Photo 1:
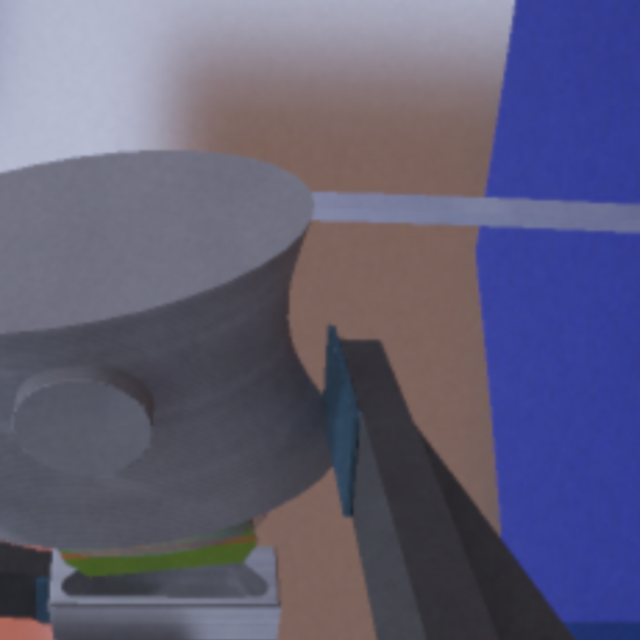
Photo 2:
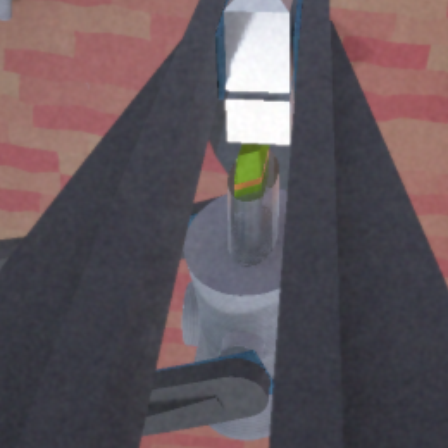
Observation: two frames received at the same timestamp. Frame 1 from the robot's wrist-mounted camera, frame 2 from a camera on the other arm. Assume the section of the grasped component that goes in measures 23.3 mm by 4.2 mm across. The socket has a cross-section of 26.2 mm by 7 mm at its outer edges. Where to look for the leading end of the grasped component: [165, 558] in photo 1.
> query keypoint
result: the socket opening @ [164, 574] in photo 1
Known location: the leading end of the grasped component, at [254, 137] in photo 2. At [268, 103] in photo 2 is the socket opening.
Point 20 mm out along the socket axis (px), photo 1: [164, 471]
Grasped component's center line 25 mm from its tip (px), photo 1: [120, 419]
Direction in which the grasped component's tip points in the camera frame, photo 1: [0.17, 0.69, 0.70]
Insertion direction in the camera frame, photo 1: [-0.01, 0.70, 0.71]
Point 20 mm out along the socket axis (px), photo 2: [270, 198]
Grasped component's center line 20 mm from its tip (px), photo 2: [253, 237]
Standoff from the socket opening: 7.1 mm
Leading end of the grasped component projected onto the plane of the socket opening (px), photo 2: [253, 102]
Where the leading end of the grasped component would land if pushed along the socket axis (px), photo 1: [166, 592]

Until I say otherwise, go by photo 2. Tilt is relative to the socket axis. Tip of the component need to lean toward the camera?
Yes

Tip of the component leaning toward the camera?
No

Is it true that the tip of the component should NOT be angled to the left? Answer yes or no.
no

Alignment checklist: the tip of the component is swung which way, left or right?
right

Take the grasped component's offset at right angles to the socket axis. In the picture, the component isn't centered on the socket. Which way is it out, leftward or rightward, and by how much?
Leftward, 2.7 mm

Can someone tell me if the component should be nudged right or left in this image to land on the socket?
It should be nudged right.

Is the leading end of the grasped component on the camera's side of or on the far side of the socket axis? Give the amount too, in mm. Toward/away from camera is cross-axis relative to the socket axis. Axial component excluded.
0.5 mm to the far side

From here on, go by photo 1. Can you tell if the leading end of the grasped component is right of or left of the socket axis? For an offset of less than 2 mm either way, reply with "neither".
neither
